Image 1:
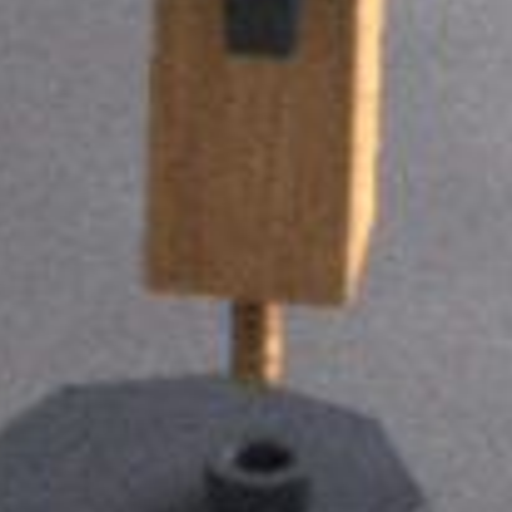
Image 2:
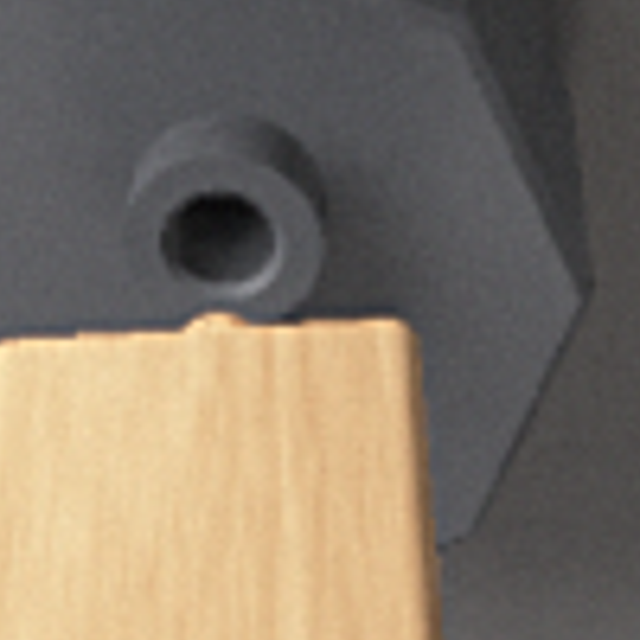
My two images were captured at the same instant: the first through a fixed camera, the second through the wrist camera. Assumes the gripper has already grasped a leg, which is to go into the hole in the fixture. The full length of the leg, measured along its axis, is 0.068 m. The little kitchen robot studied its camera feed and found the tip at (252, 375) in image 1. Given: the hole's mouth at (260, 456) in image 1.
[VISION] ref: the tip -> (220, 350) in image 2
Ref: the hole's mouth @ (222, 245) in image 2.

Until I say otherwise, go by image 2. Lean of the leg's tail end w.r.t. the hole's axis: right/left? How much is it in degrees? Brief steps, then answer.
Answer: Tip at (220, 350)
30 mm back along its center line: (216, 626)
If it were straight, that would be at (183, 624)
The difference has a component of 33.2 px right
At about 17.62 px/mm, that's 33.2 / 17.62 = 1.9 mm
Its tail end leans asin(1.9 / 30) = 4° that way, so its tip points left
=> right, 4°
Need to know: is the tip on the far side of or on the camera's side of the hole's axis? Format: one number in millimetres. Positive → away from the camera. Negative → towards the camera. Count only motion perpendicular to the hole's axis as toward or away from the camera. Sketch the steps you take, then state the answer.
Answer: Image 2: tip at (220, 350), hole at (222, 245)
Image 1: tip at (252, 375), hole at (260, 456)
Let g be the gap along the axis, d the offset away from image 2's camera, and s the offset to the right in image 2
s ≈ 0.9 mm
In image 2 it looks 7.0 mm out along the axis: 0.49 g + 0.87 d = 7.0
In image 1 it looks 10.2 mm out along the axis: 0.87 g + 0.15 d - 0.46 s = 10.2
Solving: g = 12.0 mm, d = 1.3 mm
=> 1.3
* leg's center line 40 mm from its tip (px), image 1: (264, 89)
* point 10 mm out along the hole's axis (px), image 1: (264, 388)
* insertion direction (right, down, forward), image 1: [0.01, 0.82, 0.57]
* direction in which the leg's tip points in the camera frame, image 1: [0.03, 0.79, 0.61]
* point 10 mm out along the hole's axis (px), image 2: (212, 316)
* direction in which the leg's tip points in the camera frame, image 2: [-0.07, -0.56, 0.83]
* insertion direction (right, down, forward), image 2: [-0.01, -0.55, 0.83]
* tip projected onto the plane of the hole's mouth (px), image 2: (232, 263)
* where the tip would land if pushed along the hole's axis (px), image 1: (248, 457)
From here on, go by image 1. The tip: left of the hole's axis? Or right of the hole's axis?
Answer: left
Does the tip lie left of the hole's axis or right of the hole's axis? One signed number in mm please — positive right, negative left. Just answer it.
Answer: -1.6
